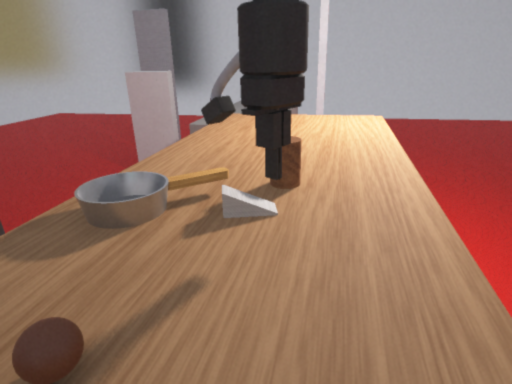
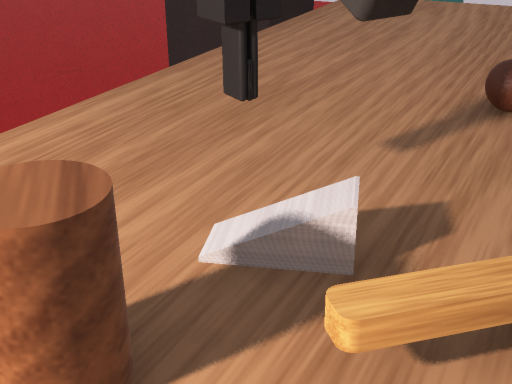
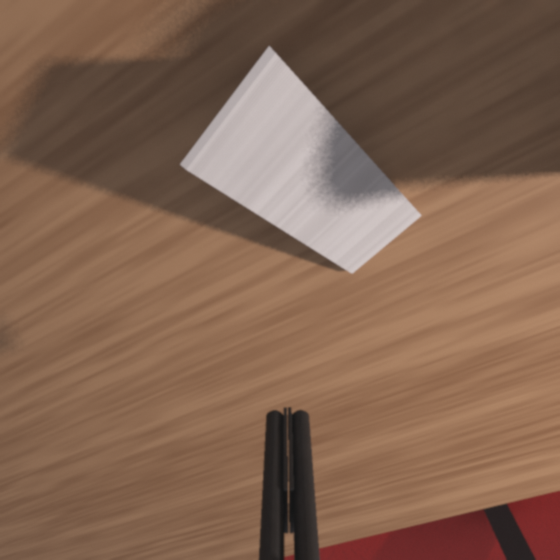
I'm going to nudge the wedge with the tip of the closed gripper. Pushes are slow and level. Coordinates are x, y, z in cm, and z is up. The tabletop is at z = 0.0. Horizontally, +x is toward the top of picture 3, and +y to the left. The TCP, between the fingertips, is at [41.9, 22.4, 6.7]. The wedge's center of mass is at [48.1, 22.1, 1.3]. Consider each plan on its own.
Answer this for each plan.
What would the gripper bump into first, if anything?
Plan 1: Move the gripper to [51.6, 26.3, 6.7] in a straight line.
Nothing
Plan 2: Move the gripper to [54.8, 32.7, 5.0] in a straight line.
Nothing
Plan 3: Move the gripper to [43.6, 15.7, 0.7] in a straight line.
Nothing
